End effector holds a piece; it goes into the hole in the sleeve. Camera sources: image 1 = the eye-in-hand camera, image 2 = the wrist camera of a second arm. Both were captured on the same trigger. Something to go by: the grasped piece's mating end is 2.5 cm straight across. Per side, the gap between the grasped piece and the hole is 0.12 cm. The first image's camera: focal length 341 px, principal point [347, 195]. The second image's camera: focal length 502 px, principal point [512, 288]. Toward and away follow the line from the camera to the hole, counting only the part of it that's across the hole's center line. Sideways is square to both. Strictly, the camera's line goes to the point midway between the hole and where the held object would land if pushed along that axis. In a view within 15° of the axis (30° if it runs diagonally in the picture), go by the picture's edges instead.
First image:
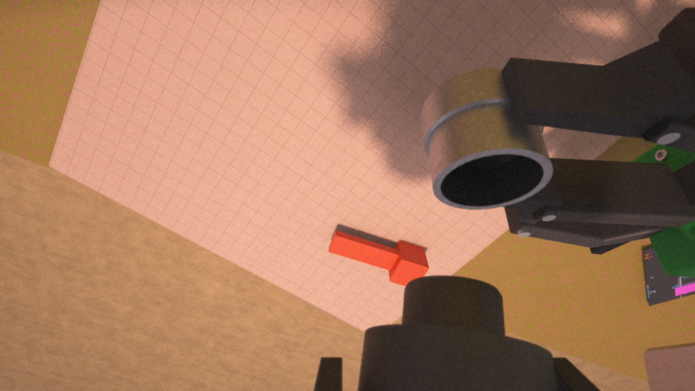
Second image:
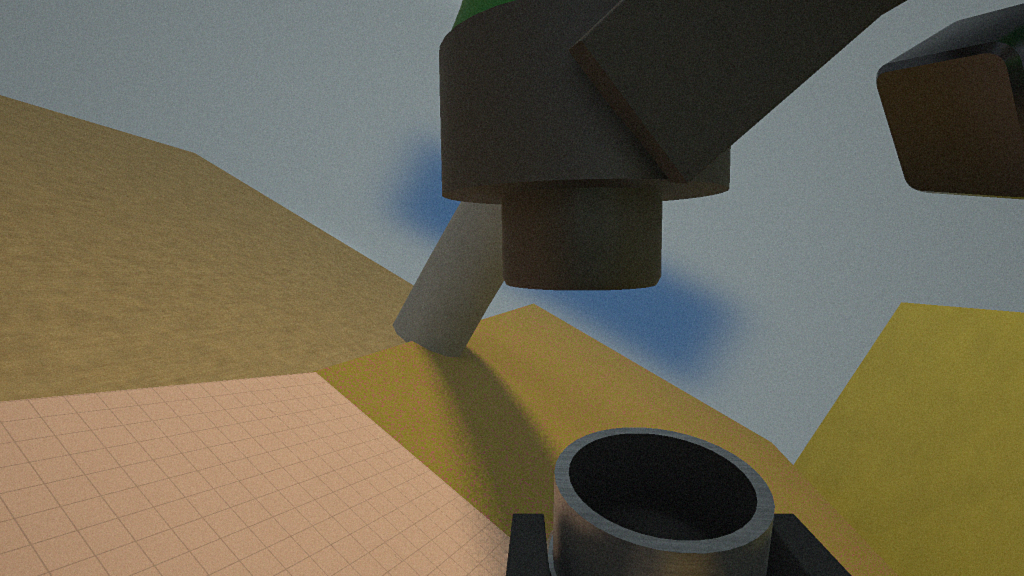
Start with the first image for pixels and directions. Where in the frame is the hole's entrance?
[489, 183]
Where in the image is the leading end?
[451, 290]
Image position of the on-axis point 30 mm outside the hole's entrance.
[511, 288]
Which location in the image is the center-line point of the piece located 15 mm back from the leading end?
[451, 350]
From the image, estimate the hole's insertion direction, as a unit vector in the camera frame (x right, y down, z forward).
[0.03, -0.86, 0.51]
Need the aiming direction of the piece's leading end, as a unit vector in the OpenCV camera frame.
[0.16, -0.85, 0.51]
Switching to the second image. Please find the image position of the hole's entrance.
[658, 477]
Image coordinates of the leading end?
[580, 283]
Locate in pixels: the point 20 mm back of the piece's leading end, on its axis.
[580, 156]
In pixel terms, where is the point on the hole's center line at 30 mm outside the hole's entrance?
[672, 286]
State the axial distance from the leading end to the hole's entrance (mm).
28.3
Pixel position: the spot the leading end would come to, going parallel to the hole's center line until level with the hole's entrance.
[575, 443]
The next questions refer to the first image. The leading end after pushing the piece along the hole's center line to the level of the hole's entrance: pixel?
[440, 199]
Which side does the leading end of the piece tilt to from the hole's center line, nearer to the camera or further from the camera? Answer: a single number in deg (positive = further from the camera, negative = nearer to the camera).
3
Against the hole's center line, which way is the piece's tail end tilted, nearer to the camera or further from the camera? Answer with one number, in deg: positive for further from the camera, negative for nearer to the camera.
-3
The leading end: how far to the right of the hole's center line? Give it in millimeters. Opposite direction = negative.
-14.4
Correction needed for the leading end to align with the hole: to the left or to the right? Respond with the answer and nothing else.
Right
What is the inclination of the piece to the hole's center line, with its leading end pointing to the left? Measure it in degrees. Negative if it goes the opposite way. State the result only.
-6
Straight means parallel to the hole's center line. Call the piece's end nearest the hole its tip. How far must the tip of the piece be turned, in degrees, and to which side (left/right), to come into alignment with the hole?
6 degrees, left
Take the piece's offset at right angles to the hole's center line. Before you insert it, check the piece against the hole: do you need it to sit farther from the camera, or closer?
Closer
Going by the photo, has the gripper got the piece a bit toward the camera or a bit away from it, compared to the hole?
A bit away from the camera, 5.1 mm.
